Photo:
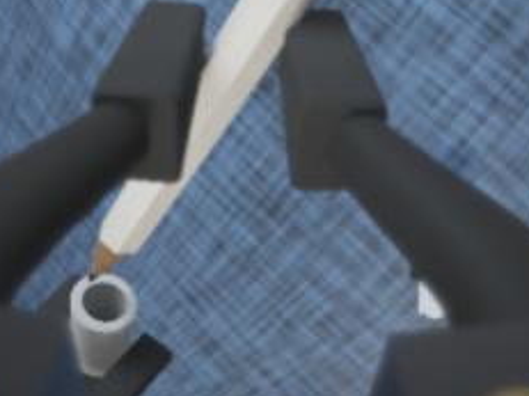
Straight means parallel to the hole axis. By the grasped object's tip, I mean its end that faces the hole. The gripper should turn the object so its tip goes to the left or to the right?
So the tip goes to the right.
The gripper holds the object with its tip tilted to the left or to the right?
The tip is tilted to the left.
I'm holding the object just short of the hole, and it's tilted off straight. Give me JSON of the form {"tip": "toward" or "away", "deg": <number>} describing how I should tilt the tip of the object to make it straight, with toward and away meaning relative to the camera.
{"tip": "away", "deg": 6}
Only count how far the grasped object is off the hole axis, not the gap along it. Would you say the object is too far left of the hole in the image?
Yes
